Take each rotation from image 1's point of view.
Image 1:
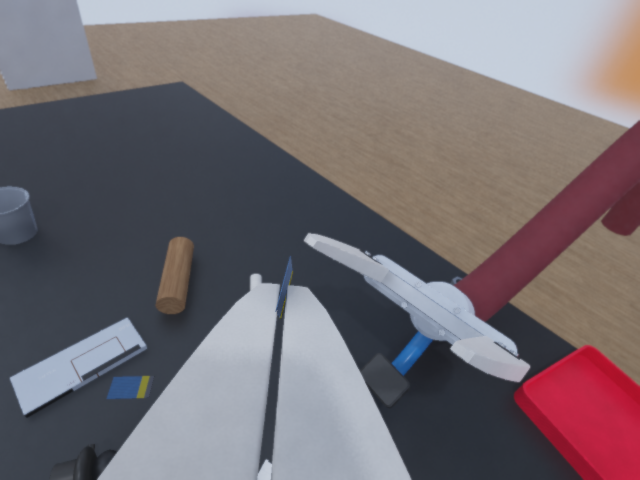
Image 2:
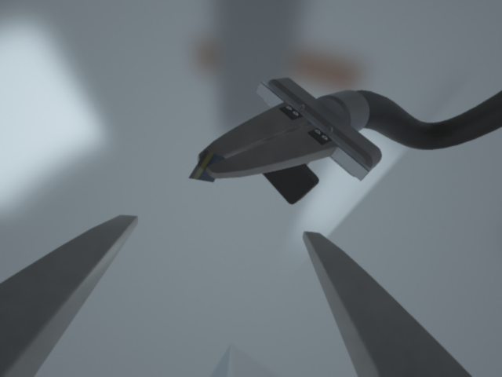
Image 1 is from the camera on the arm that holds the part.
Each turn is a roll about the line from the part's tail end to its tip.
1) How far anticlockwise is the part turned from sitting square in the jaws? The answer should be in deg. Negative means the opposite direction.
-9

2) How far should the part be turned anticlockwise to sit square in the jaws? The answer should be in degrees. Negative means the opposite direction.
9
